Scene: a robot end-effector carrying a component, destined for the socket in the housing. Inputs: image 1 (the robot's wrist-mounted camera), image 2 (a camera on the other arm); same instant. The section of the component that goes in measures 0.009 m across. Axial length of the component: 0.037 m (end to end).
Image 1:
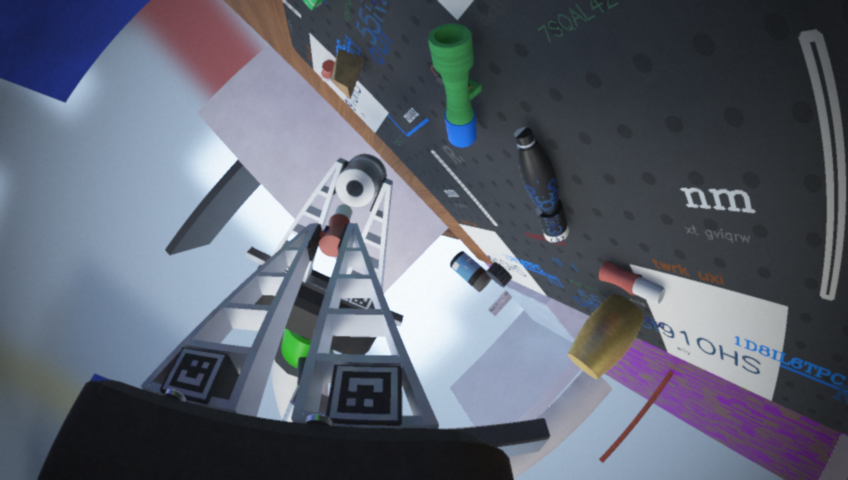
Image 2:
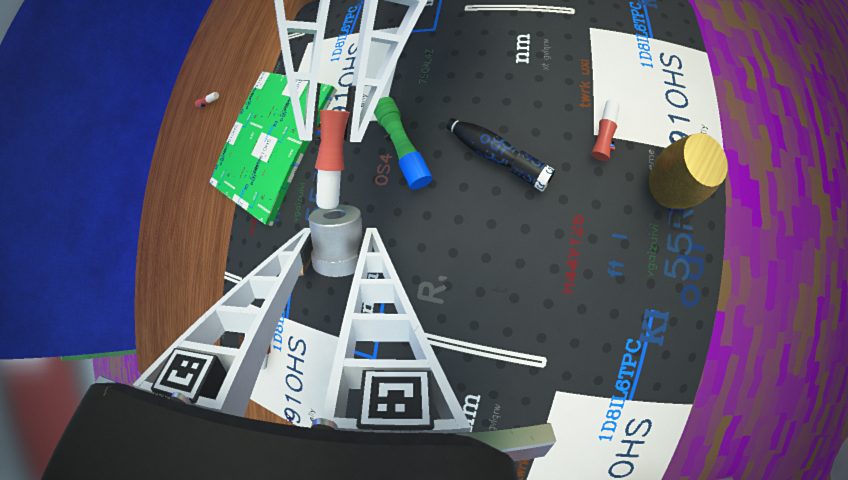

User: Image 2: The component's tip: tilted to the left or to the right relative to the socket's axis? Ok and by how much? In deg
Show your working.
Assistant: Tip at (327, 205)
30 mm back along its center line: (332, 129)
If it were straight, that would be at (321, 130)
The difference has a component of 11.7 px to the right
At about 2.69 px/mm, that's 11.7 / 2.69 = 4.3 mm
Its back end leans asin(4.3 / 30) = 8° that way, so its tip points to the left
Answer: Left, 8 degrees
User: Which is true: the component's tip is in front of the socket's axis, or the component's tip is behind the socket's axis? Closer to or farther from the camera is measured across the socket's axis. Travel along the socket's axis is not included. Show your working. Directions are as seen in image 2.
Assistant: Image 2: tip at (327, 205), socket at (334, 214)
Image 1: tip at (344, 210), socket at (354, 188)
Let g be the gap along the axis, d the offset away from image 2's camera, and s the offset to the right in image 2
s ≈ -2.6 mm
In image 2 it looks 3.6 mm out along the axis: 0.92 g + 0.39 d = 3.6
In image 1 it looks 12.8 mm out along the axis: 0.47 g - 0.76 d - 0.44 s = 12.8
Solving: g = 8.3 mm, d = -10.2 mm
Answer: In front
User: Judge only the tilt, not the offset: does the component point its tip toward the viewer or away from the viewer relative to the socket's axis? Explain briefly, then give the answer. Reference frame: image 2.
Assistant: If it were straight, the component would be seen about 69° from end-on
It's seen about 71° from end-on
Its back end leans 71 - 69 = 2° away from the viewer, so its tip points toward the viewer
Answer: Toward
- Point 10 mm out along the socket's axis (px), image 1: (349, 195)
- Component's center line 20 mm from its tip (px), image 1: (337, 228)
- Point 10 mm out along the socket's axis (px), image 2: (332, 192)
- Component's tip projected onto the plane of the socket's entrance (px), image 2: (329, 224)
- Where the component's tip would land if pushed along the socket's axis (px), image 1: (349, 204)
